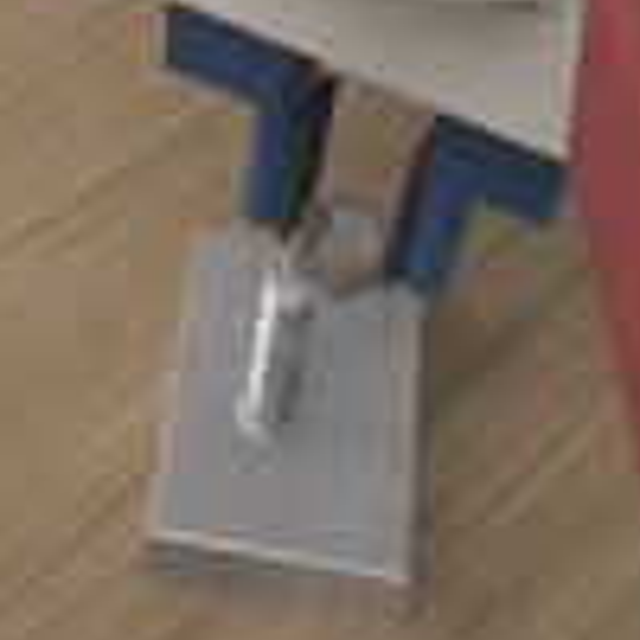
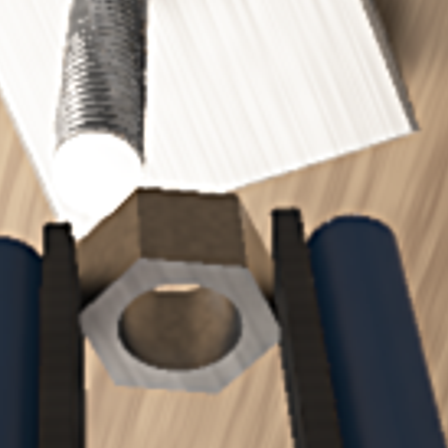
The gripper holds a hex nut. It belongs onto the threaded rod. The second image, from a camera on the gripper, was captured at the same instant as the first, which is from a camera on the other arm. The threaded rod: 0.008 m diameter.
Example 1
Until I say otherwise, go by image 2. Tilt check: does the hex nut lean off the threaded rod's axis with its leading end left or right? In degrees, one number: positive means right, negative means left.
-3
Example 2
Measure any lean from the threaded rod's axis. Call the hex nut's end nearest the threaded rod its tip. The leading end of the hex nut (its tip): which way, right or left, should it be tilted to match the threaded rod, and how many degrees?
Right, 3°
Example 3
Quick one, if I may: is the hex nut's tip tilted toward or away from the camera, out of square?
Toward
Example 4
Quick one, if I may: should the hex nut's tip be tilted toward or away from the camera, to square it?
Away
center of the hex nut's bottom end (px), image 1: (339, 259)
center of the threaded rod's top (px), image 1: (293, 282)
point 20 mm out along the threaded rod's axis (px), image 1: (315, 183)
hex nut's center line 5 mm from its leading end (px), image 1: (344, 240)
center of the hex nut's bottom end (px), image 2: (174, 249)
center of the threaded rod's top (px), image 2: (97, 174)
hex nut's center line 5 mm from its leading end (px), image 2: (178, 306)
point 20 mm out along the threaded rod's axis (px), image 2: (85, 348)
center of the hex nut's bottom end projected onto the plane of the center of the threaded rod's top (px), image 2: (173, 180)
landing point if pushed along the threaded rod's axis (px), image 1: (329, 301)
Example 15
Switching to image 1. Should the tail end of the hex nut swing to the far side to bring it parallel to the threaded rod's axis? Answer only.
yes
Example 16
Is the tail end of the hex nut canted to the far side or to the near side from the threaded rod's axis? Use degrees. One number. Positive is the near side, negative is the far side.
+13
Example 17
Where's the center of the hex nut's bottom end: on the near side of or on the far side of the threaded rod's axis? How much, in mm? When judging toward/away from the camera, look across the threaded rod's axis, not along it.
2.0 mm to the near side
